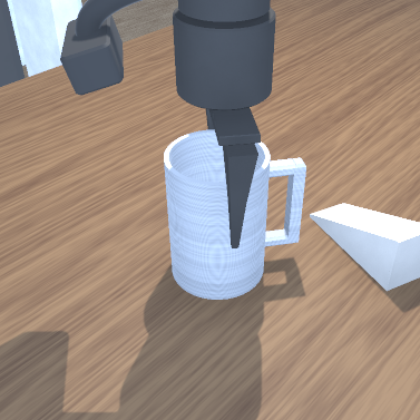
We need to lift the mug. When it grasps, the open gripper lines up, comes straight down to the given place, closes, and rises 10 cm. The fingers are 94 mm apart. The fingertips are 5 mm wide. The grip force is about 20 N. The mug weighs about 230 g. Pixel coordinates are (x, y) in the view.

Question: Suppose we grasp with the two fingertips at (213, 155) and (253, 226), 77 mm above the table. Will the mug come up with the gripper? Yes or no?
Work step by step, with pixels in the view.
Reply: Way in: clear.
The fingers overlap it by 27 mm from their tips.
Width at the pads: 71 mm
Once gripped, the pads press on it about 10° from head-on.
Weight: about 230 g
Center of mass: (225, 220), 6 mm horizontally from the middle of where it's gripped
The pads can hold that.
Answer: Yes
